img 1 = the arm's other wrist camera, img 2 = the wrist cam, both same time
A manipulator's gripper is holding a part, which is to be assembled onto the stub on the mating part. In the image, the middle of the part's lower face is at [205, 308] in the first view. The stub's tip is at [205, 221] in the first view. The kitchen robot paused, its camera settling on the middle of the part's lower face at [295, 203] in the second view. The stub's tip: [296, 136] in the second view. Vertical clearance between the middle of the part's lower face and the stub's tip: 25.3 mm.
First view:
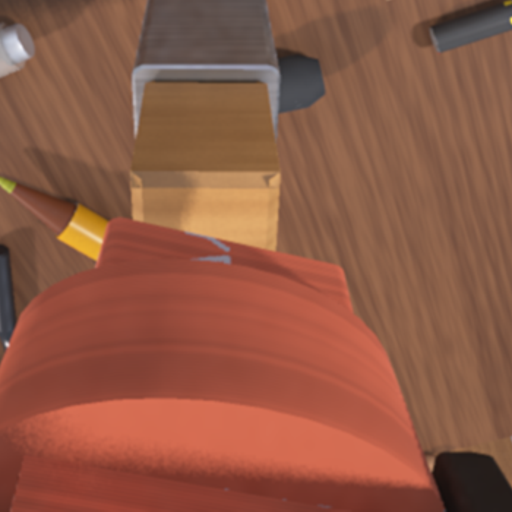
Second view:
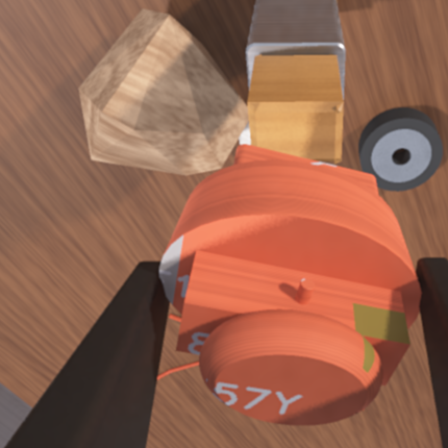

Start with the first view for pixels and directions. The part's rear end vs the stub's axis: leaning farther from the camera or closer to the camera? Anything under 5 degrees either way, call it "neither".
neither
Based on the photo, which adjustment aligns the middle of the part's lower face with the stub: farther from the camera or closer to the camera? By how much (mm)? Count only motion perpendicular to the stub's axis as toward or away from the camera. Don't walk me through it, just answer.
farther, 4 mm
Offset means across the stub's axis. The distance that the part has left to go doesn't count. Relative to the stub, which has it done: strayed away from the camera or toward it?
toward
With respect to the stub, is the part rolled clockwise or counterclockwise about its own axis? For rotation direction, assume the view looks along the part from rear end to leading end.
clockwise
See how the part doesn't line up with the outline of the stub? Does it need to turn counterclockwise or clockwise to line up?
counterclockwise
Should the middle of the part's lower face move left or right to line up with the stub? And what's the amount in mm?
0 mm
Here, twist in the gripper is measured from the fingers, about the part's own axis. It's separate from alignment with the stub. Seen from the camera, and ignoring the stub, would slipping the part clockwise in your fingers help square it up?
No
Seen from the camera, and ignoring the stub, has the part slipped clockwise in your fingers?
Yes
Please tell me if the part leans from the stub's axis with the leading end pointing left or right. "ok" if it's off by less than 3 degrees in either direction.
ok
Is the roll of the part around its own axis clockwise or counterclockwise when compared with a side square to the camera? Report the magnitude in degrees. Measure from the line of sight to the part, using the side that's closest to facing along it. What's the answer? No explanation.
clockwise, 16 degrees
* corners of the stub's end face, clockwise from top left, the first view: [131, 179], [279, 180], [274, 261], [135, 260]
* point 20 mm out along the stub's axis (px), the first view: [204, 304]
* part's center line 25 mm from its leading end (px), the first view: [206, 471]
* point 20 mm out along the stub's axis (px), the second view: [295, 176]
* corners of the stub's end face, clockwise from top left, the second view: [247, 106], [342, 105], [340, 164], [252, 165]
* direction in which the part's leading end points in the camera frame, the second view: [-0.01, -0.66, 0.75]
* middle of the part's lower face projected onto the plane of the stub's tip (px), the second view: [296, 150]
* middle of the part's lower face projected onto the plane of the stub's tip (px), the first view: [205, 201]
